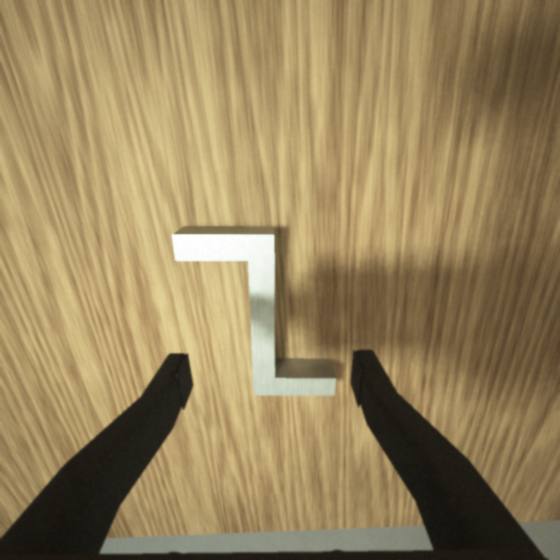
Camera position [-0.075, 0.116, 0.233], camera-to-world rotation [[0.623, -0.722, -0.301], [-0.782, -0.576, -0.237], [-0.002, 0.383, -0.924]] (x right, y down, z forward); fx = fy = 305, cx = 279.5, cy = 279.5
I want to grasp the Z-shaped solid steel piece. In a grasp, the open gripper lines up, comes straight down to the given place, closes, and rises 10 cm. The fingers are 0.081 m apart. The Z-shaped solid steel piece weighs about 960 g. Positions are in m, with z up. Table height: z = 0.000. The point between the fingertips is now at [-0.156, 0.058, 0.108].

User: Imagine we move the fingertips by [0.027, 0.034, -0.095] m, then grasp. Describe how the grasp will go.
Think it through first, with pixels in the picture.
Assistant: Open fingertips: [206, 238] and [315, 236]
Their height above the table: 0.013 m
Way in: a finger hits the Z-shaped solid steel piece at [203, 257].
Answer: A finger hits the Z-shaped solid steel piece on the way in.

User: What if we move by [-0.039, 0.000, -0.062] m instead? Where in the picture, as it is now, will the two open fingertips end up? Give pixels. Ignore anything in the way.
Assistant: [185, 347] and [296, 345]

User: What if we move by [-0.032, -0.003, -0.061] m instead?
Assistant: [193, 344] and [305, 342]

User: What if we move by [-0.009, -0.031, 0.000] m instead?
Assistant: [231, 409] and [382, 406]

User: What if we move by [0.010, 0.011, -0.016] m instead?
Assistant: [191, 328] and [343, 325]
